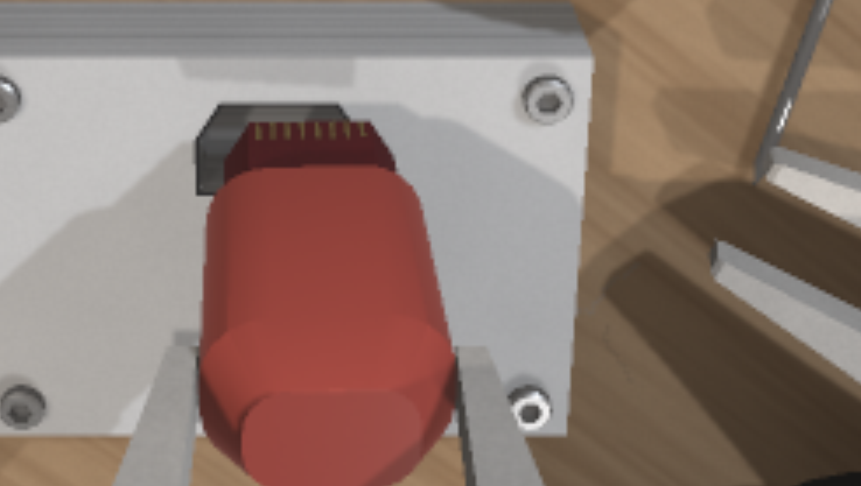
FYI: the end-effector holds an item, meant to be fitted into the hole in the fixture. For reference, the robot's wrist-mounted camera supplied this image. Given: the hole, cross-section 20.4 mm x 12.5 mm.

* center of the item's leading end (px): [309, 165]
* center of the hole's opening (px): [279, 149]
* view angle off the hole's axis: 32 degrees
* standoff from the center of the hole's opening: 9.3 mm
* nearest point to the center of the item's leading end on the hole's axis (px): [277, 191]
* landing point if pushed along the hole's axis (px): [309, 124]

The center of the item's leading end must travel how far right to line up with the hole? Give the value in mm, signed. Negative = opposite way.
-3.7

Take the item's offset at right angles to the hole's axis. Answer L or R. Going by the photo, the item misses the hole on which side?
R

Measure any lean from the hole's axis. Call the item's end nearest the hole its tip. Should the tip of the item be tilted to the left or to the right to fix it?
The tip should be tilted to the right.

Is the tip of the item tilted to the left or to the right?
The tip is tilted to the left.

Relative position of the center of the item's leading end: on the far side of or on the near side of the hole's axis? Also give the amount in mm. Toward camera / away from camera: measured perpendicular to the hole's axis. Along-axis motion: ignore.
3.8 mm to the near side
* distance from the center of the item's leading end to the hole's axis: 5.3 mm
